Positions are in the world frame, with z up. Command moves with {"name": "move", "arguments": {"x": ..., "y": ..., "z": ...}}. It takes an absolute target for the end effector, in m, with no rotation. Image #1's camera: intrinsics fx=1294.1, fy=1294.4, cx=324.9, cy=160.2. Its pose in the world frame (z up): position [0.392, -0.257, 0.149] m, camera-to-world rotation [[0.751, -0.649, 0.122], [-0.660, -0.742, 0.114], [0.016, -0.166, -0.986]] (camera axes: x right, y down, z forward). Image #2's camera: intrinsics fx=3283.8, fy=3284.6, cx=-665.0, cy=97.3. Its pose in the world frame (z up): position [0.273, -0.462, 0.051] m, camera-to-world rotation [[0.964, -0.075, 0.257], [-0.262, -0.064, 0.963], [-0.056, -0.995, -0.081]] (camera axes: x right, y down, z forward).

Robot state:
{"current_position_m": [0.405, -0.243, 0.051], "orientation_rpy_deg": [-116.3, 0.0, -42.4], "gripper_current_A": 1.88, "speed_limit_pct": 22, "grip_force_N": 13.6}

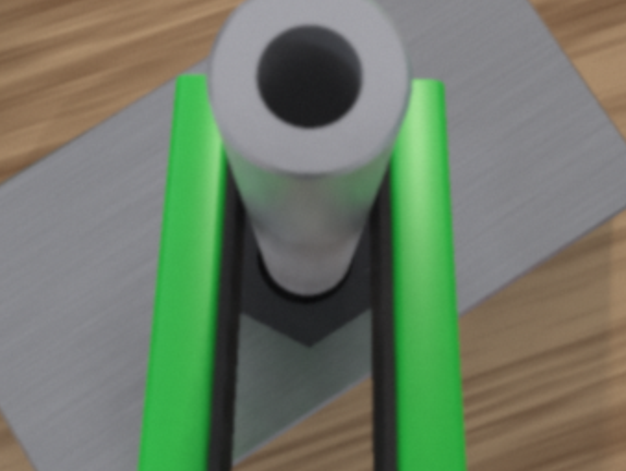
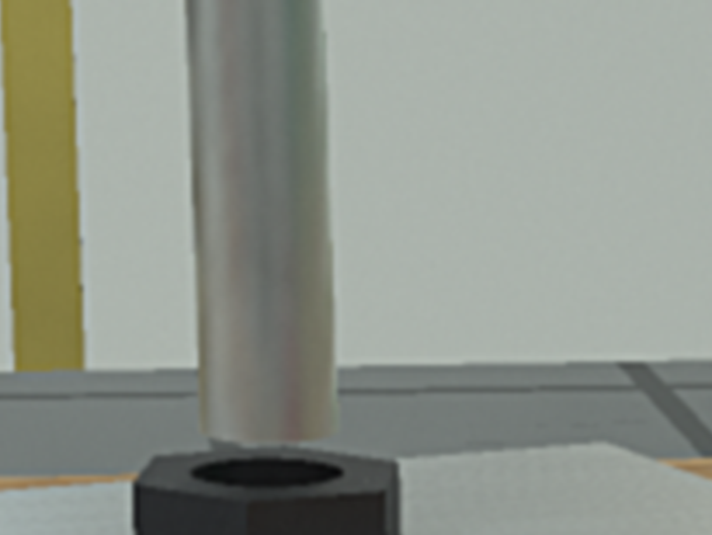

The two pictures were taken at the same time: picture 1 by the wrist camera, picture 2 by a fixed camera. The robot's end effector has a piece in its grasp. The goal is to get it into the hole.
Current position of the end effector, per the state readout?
[0.405, -0.243, 0.051]

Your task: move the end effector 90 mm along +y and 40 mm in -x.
{"name": "move", "arguments": {"x": 0.365, "y": -0.153, "z": 0.051}}
